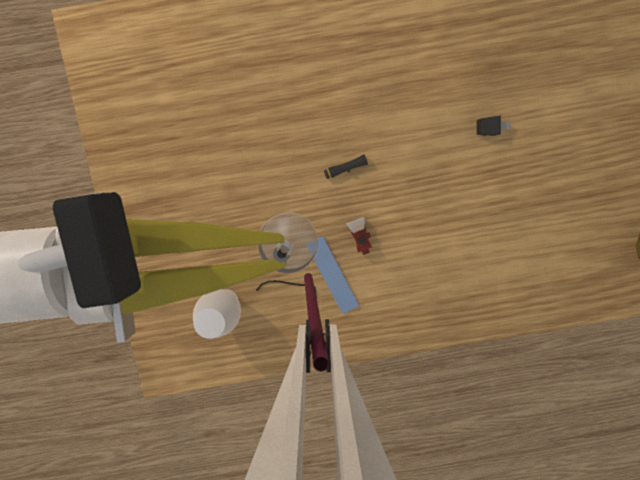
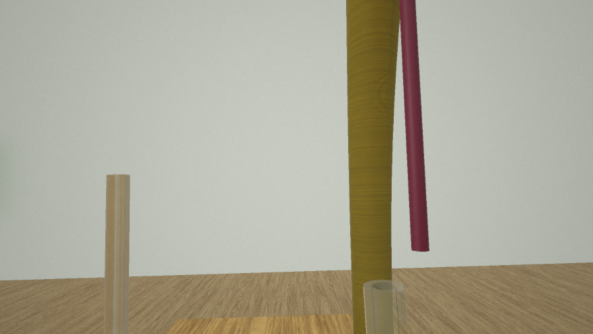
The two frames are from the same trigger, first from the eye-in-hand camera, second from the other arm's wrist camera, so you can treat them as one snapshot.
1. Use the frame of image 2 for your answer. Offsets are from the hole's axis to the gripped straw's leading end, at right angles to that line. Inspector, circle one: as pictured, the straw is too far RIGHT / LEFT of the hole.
Right
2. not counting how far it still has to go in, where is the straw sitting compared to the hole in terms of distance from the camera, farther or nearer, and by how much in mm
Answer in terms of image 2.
farther, 20 mm
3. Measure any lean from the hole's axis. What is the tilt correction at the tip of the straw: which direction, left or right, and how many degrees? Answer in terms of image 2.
Right, 2°
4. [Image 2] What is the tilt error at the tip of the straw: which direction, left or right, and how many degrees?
Left, 2°
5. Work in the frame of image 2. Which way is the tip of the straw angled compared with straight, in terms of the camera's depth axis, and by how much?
Toward the camera, 3°
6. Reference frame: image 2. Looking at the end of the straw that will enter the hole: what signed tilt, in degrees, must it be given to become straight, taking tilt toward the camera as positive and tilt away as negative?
-3°
